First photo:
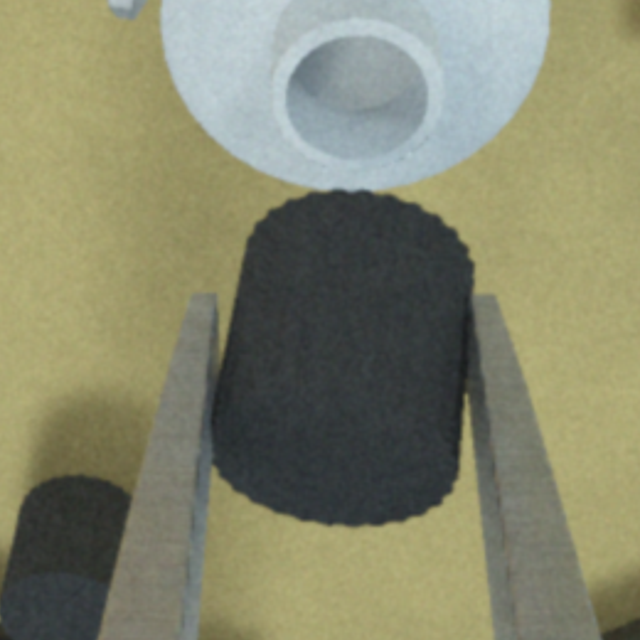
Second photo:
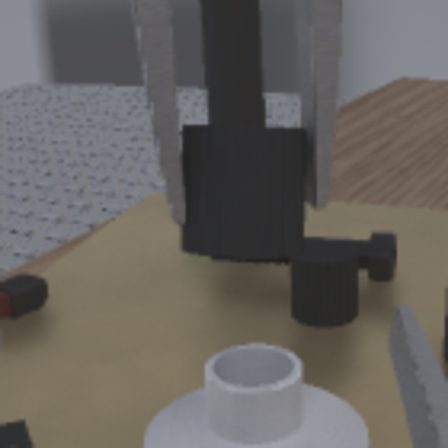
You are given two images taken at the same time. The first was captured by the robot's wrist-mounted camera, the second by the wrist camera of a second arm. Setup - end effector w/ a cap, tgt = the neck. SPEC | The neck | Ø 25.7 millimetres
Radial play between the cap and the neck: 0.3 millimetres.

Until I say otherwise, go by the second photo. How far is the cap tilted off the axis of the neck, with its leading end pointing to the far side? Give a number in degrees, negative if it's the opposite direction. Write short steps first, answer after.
If it were straight, the cap would be seen about 69° from end-on
It's seen about 83° from end-on
Its tail end leans 83 - 69 = 14° to the far side, so its leading end points to the near side
=> -14
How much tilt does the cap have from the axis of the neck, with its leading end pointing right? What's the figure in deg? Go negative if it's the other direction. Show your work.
Leading end at [241, 250]
30 mm back along its center line: [244, 132]
If it were straight, that would be at [235, 136]
The difference has a component of 9.6 px right
At about 4.05 px/mm, that's 9.6 / 4.05 = 2.4 mm
Its tail end leans asin(2.4 / 30) = 5° that way, so its leading end points left
=> -5
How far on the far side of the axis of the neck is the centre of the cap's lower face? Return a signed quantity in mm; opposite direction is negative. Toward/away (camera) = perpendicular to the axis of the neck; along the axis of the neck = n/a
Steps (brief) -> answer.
The second photo: leading end at [241, 250], neck at [253, 366]
The first photo: leading end at [358, 267], neck at [356, 99]
Let g be the gap along the axis, d the offset away from the second photo's camera, and s the offset to the right in the second photo
s ≈ -1.7 mm
In the second photo it looks 29.4 mm out along the axis: 0.88 g + 0.48 d = 29.4
In the first photo it looks 22.6 mm out along the axis: 0.5 g + 0.84 d - 0.2 s = 22.6
Solving: g = 28.1 mm, d = 9.8 mm
=> 9.8
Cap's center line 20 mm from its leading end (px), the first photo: [341, 387]
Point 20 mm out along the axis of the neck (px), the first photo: [359, 174]
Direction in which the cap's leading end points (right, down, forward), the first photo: [0.14, -0.78, 0.60]
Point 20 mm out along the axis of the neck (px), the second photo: [250, 295]
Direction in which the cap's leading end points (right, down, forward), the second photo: [-0.02, 0.98, 0.20]
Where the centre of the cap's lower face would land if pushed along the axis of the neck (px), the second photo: [246, 349]
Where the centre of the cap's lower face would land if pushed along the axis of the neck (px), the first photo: [355, 155]
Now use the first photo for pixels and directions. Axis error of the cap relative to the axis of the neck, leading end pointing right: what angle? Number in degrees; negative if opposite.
8
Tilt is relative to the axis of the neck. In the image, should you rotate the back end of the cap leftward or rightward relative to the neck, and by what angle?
Rightward, 8°
